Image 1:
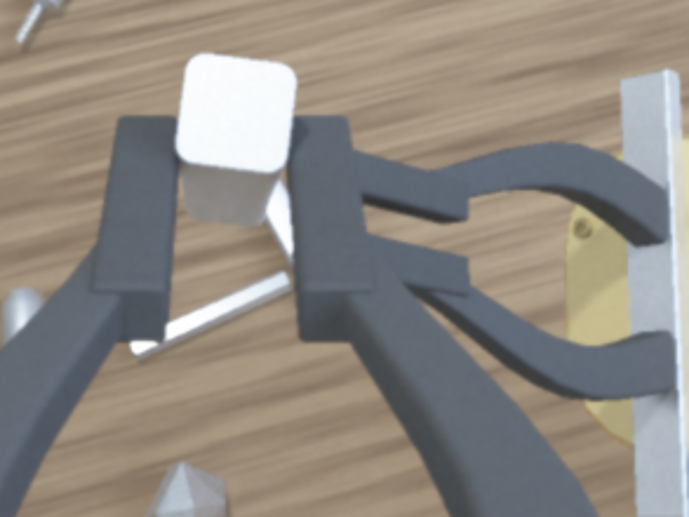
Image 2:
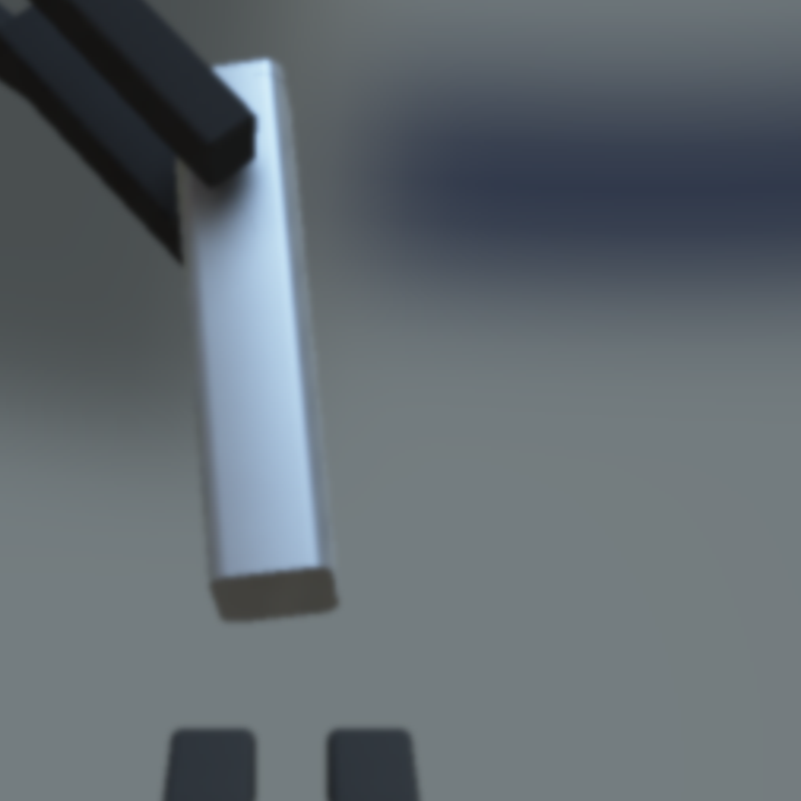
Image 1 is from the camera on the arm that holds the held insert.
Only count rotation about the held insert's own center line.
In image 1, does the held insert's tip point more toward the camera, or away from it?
away

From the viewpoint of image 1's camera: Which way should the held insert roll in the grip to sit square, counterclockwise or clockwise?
counterclockwise

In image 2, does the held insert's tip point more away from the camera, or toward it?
toward
